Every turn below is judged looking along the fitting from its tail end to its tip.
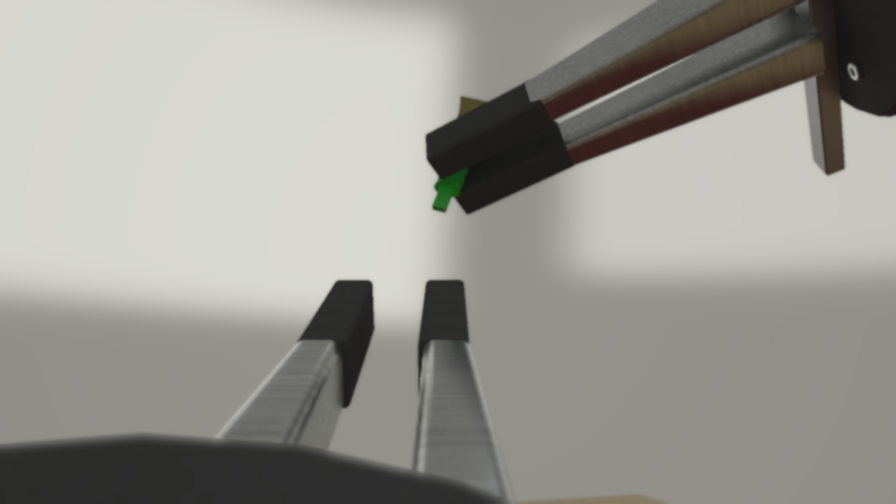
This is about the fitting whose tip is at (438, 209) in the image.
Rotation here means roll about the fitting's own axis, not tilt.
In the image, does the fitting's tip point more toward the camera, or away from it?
toward
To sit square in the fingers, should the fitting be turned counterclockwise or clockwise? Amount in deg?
clockwise, 32°
